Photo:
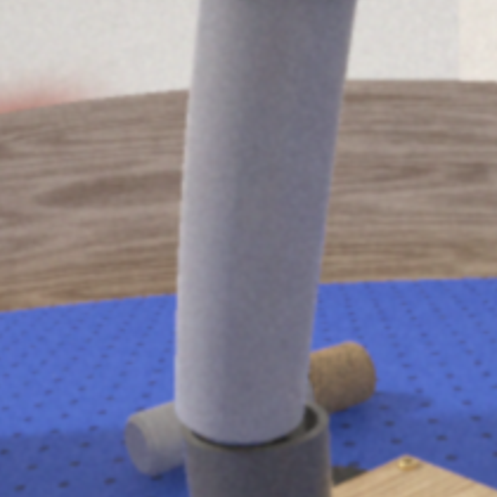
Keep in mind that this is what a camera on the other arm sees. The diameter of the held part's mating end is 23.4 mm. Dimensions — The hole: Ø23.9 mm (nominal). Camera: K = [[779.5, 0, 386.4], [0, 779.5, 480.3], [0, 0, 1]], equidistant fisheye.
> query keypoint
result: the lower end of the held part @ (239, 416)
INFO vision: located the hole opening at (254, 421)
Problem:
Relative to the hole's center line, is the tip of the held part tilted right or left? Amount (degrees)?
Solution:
8 degrees left
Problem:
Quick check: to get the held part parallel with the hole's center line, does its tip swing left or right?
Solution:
Right
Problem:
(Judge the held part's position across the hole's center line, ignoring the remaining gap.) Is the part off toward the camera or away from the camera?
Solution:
toward the camera
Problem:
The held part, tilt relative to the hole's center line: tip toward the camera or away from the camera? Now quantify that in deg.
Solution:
10 degrees away
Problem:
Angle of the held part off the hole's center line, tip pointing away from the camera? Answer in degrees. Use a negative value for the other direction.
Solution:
+10
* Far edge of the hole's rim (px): (252, 399)
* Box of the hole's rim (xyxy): [191, 398, 318, 448]
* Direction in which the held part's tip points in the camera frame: [-0.15, 0.81, 0.56]
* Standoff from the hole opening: 2.2 mm
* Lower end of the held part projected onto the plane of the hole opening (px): (240, 427)
